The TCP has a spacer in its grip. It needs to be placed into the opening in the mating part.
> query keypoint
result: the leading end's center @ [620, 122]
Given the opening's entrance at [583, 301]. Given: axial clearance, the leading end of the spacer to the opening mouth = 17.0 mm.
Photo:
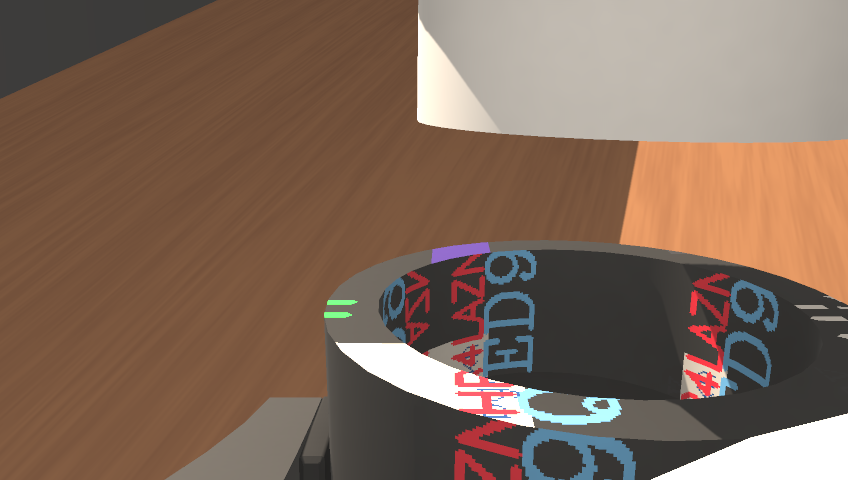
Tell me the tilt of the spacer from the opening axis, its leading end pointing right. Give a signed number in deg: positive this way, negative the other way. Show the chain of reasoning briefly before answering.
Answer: Leading end at [620, 122]
10 mm back along its center line: [629, 11]
If it were straight, that would be at [628, 11]
The difference has a component of 1.9 px right
At about 11.49 px/mm, that's 1.9 / 11.49 = 0.2 mm
Its tail end leans asin(0.2 / 10) = 1° that way, so its leading end points left
=> -1

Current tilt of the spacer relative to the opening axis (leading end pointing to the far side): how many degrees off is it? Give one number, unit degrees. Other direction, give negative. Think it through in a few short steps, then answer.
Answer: If it were straight, the spacer would be seen about 87° from end-on
It's seen about 87° from end-on
Its tail end leans 87 - 87 = 0°
=> 0

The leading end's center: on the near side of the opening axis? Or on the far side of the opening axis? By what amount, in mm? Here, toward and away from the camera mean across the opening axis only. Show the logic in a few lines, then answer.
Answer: Leading end at [620, 122], opening at [583, 301]
Gap along the axis ≈ 17.0 mm
Pushed straight in, it lands at [608, 293]
Its miss has a component of 10.1 px to the far side
Scale that way ≈ 3.17 px/mm
Offset = 10.1 / 3.17 = 3.2 mm
=> 3.2 mm to the far side

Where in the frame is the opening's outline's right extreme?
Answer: [812, 321]

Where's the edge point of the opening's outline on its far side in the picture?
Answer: [589, 251]

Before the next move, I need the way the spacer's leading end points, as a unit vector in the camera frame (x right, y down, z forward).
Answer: [-0.01, 0.97, 0.25]
